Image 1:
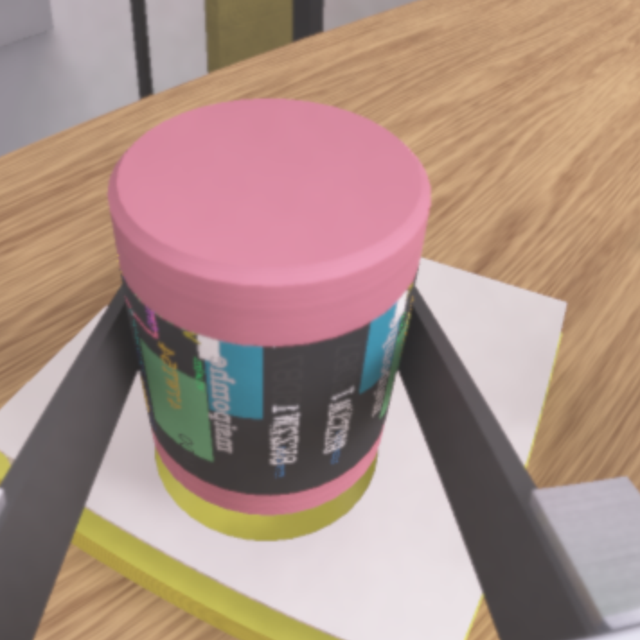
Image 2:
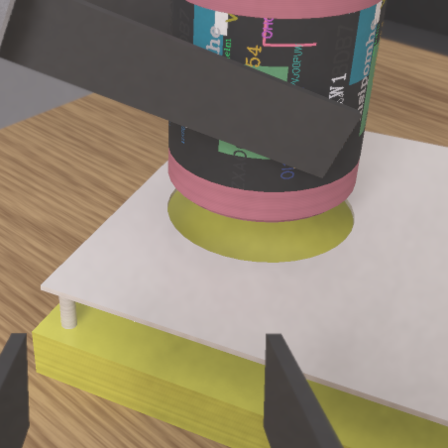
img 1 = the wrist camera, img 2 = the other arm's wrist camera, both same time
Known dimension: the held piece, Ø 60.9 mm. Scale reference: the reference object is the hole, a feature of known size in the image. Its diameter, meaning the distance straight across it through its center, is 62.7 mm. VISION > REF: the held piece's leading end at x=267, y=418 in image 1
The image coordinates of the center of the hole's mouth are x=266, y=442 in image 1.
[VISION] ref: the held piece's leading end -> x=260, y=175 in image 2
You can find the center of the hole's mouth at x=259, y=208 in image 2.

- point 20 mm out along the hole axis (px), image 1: x=266, y=400
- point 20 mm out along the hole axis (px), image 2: x=264, y=156
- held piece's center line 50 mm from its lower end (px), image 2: x=273, y=27
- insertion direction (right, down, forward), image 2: [0.02, 0.83, 0.56]
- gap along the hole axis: 13 mm
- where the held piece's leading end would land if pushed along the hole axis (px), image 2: x=257, y=208
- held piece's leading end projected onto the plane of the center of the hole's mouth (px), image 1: x=266, y=444
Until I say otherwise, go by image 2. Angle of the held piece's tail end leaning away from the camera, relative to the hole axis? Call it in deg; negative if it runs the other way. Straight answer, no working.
0
